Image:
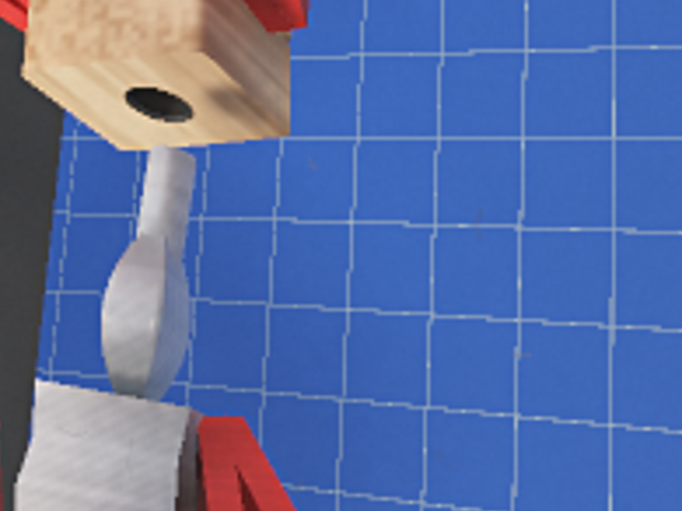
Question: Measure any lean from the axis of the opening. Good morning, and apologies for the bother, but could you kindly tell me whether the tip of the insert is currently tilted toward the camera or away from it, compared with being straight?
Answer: Toward
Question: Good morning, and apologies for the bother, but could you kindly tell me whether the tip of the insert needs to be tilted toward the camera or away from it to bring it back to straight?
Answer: Away
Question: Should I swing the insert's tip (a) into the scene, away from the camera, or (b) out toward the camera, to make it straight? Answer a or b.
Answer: a
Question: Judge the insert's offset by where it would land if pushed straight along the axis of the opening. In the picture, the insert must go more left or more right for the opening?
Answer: More left
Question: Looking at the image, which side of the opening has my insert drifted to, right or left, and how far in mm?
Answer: Right, 1.4 mm
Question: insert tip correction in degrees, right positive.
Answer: -6
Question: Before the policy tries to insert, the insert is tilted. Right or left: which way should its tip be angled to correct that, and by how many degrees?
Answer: Left, 6 degrees
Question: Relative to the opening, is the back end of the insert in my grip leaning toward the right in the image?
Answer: No
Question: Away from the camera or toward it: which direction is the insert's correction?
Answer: Away from the camera.
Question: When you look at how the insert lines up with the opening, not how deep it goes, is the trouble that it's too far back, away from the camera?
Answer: No
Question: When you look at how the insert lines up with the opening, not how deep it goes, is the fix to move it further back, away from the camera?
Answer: Yes
